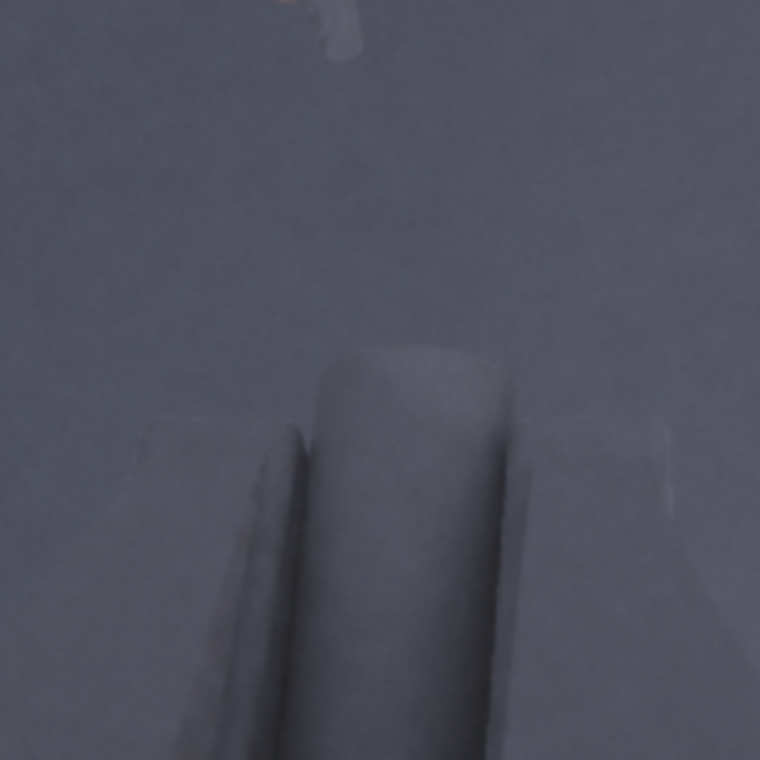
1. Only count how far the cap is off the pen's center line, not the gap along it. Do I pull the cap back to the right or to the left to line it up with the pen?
right
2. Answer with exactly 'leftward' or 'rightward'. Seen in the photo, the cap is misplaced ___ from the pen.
leftward
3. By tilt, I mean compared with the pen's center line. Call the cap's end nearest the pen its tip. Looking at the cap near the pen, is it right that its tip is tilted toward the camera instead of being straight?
No
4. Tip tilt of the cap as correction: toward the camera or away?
As correction, the tip should be tilted 2° toward the camera.
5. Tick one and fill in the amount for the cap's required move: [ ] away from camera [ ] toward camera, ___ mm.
Away from camera, 1 mm
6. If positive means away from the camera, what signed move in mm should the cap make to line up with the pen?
+1 mm
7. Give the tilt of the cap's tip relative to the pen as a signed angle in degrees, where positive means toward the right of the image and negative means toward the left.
+20°
